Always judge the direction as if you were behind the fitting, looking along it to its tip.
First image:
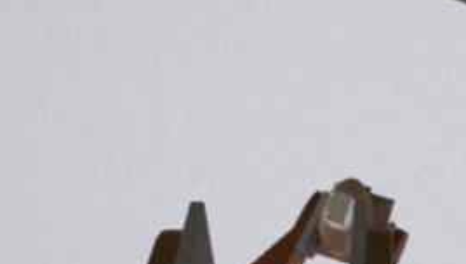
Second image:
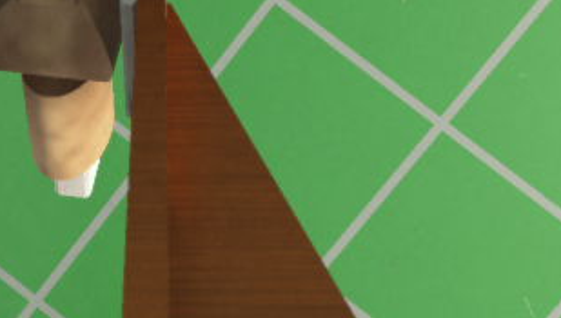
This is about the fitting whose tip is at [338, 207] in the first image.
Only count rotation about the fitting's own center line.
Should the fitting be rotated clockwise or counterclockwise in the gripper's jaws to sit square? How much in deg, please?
counterclockwise, 8°

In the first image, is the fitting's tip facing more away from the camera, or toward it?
toward

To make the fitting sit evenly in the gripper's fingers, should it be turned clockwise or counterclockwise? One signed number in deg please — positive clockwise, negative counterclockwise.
-8
